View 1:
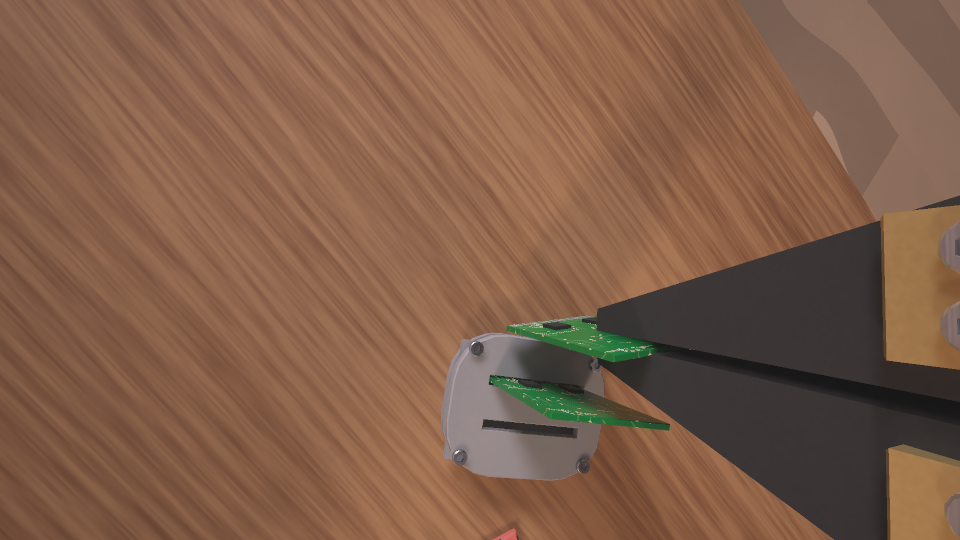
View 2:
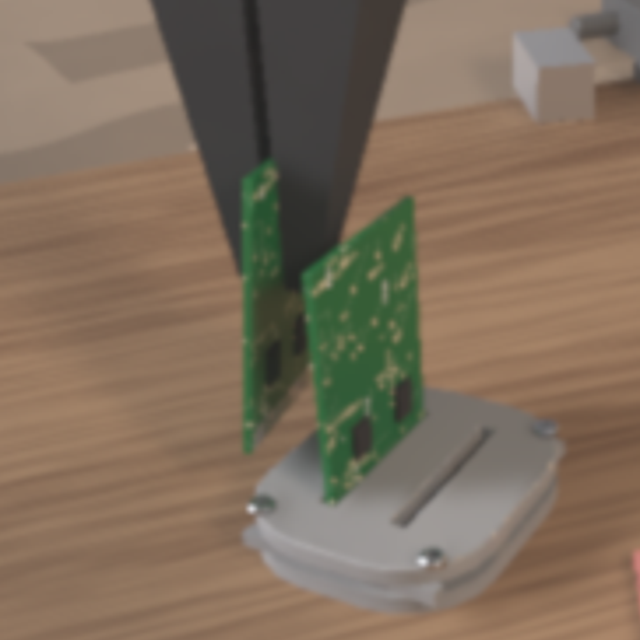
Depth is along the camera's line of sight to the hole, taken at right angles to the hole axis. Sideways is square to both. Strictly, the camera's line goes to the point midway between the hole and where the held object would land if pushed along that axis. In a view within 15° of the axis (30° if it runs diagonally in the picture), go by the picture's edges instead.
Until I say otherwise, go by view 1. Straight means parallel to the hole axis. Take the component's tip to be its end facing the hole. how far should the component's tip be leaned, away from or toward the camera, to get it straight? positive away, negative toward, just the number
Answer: +8.6°
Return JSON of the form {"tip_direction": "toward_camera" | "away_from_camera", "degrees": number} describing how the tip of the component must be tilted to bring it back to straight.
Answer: {"tip_direction": "away_from_camera", "degrees": 8.6}
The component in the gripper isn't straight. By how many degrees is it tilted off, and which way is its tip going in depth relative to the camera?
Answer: 8.6°, tip toward the camera
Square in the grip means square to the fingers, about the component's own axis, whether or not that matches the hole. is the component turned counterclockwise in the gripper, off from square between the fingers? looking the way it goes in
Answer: yes
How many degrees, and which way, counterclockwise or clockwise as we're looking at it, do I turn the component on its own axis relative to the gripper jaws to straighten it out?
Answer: 4.8 degrees clockwise
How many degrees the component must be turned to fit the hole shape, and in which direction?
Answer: 13.8° clockwise
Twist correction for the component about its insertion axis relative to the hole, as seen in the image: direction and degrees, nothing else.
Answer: clockwise 13.8°
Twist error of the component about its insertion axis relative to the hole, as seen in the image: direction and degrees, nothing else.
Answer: counterclockwise 13.8°
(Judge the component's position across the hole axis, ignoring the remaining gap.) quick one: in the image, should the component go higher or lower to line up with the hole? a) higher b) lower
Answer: b
